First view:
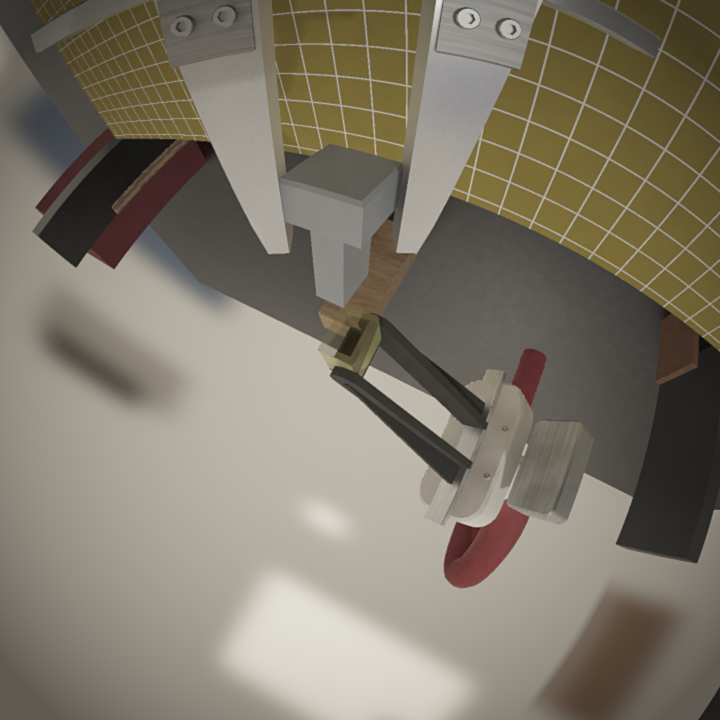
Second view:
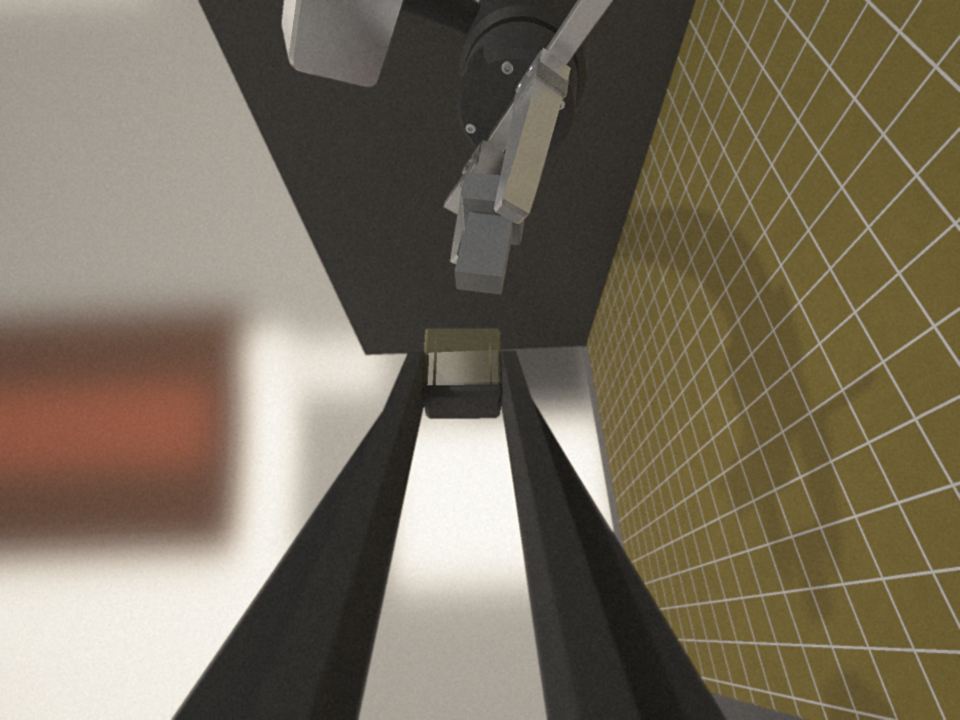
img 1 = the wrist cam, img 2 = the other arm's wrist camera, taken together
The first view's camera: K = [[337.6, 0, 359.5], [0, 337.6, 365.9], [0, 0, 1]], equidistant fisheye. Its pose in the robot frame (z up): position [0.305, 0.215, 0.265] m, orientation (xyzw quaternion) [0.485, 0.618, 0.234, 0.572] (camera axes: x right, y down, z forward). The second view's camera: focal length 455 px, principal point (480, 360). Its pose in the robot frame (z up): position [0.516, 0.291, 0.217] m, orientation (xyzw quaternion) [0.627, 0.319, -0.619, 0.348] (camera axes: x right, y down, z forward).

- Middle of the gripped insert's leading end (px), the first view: (342, 284)
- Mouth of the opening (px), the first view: (348, 333)
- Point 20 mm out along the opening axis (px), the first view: (339, 308)
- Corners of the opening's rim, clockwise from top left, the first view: (346, 311), (369, 319), (350, 356), (326, 346)
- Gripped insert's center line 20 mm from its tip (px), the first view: (342, 240)
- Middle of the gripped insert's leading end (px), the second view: (478, 283)
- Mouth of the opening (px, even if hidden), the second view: (463, 344)
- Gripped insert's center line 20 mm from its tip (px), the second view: (487, 242)
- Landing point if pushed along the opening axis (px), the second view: (479, 344)
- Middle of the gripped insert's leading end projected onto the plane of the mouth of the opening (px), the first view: (353, 321)

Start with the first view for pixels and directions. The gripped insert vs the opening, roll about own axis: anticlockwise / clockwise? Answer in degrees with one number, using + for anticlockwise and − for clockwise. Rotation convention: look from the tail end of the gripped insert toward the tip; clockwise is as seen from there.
-2

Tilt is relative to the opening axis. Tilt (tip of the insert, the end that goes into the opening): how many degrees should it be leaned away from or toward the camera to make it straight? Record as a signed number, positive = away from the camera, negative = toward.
4°

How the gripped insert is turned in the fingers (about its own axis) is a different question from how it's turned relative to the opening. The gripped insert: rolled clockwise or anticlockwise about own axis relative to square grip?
Clockwise

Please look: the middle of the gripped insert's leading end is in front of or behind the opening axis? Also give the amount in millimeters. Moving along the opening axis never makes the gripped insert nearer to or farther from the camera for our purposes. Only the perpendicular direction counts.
4.2 mm behind

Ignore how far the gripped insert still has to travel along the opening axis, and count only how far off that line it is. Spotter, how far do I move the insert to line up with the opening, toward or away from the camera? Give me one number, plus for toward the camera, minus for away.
+4.2 mm

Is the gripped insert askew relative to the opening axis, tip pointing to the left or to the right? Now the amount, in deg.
11 degrees left

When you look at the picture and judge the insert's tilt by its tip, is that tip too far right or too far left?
The tip is too far left.

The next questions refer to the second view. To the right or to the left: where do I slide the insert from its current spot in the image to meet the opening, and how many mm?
To the left, 5.5 mm
